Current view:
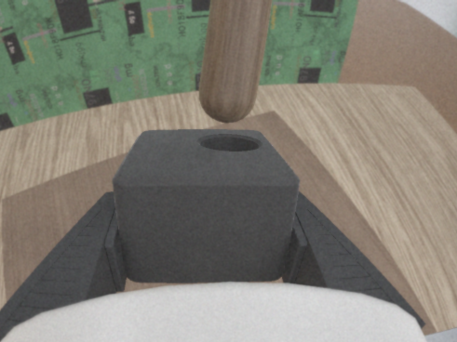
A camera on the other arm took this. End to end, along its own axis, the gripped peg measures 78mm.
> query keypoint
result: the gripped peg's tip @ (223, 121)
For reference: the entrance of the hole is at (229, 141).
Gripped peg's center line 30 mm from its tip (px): (239, 15)
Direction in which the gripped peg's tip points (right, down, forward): [-0.12, 0.85, 0.51]
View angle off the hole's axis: 74.7°
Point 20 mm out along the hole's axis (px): (231, 73)
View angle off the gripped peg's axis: 78.4°
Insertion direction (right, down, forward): [0.01, 0.87, 0.50]
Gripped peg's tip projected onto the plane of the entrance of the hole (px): (222, 144)

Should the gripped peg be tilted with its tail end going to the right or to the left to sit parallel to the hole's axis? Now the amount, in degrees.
Left, 7.5°

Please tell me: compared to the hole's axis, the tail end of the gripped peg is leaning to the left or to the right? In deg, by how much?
Right, 7.5°

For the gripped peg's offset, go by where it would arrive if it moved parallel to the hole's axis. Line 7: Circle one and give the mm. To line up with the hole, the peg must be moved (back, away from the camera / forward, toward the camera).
Back, away from the camera, 3.0 mm
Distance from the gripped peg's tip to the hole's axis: 3.6 mm
